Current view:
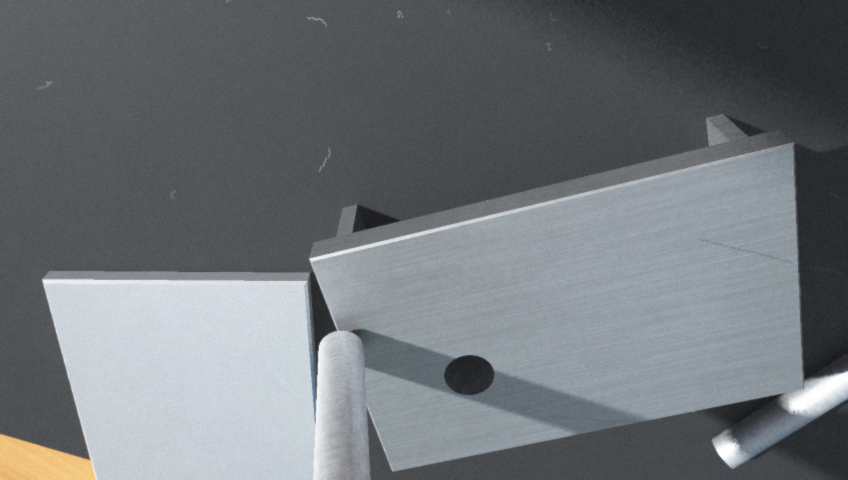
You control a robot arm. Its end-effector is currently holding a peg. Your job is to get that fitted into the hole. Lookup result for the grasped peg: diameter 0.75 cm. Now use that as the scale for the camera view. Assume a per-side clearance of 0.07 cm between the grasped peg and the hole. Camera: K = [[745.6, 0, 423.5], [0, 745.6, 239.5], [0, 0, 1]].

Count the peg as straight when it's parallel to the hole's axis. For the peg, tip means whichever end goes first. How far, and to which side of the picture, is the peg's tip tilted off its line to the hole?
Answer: 5.8° to the left

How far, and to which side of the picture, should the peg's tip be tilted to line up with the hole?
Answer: 5.8° to the right

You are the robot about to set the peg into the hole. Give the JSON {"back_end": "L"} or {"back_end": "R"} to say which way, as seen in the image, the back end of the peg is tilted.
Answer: {"back_end": "R"}

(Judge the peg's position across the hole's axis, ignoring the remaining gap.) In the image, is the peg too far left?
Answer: Yes

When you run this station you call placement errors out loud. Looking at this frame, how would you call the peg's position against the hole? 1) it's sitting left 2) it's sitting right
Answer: 1

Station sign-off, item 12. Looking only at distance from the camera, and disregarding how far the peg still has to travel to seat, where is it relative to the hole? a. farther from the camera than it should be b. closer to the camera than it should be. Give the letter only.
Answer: b

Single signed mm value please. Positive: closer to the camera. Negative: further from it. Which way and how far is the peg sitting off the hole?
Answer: 7
